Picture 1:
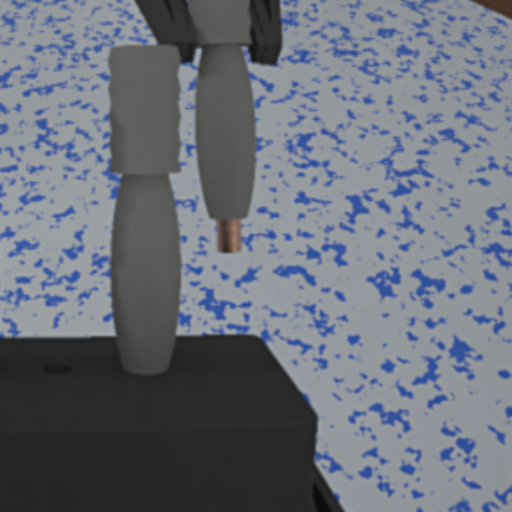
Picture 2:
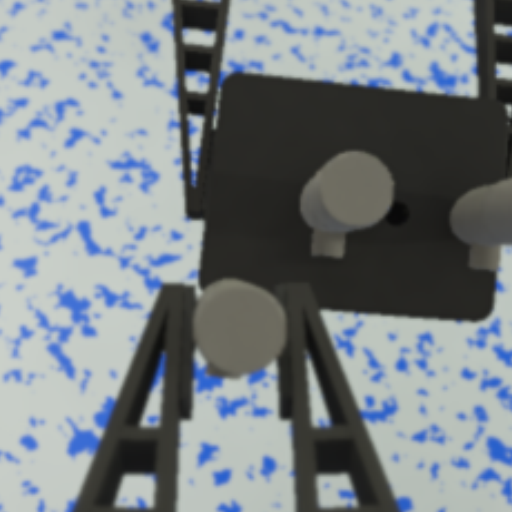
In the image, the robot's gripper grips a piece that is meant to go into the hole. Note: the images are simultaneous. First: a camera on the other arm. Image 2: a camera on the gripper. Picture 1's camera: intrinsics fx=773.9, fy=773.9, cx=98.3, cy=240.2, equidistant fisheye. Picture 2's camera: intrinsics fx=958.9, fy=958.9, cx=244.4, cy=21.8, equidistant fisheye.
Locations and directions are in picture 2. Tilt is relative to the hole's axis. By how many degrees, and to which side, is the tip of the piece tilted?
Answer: 2° to the left
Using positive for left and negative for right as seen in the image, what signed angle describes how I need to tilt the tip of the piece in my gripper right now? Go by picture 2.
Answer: -2°
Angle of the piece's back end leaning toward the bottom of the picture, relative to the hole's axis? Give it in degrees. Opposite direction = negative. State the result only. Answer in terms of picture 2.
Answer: -1
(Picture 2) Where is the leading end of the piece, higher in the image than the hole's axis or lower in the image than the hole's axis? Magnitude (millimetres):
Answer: Lower, 13.5 mm
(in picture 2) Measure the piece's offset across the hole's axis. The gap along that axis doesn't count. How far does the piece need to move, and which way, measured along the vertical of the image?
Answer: 13.5 mm toward the top
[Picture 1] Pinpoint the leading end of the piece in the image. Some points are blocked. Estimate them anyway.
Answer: (229, 251)
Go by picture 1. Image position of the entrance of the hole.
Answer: (56, 368)
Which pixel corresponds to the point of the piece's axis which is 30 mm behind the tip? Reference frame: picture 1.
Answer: (221, 41)
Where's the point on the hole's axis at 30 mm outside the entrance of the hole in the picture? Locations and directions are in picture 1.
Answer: (51, 127)
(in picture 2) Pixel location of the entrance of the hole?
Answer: (396, 213)
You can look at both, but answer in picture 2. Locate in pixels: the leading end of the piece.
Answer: (225, 308)
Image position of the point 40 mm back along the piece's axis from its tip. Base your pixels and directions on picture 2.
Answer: (238, 327)
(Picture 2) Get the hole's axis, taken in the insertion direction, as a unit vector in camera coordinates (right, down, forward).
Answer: [-0.01, 0.24, 0.97]
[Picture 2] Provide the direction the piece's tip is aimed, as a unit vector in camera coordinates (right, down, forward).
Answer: [-0.05, 0.25, 0.97]
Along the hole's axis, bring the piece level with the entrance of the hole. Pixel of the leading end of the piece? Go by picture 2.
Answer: (226, 303)
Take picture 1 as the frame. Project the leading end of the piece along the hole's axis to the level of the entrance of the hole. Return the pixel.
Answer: (227, 332)
